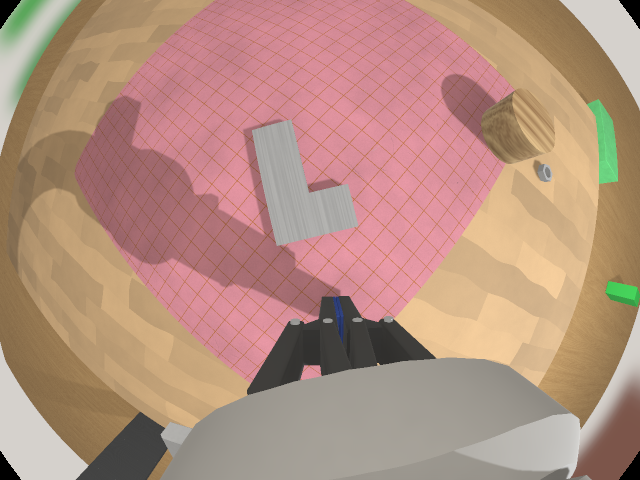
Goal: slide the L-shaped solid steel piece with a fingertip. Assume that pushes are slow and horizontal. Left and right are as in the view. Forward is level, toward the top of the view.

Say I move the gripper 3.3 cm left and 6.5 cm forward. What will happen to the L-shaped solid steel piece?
It slides, and turns clockwise by about 15° (seen from above).

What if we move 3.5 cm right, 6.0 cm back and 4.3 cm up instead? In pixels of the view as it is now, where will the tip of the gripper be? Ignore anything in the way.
(392, 413)

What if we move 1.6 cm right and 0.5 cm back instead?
(358, 315)

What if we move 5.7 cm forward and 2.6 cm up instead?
(339, 224)

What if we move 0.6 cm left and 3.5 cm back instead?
(326, 354)
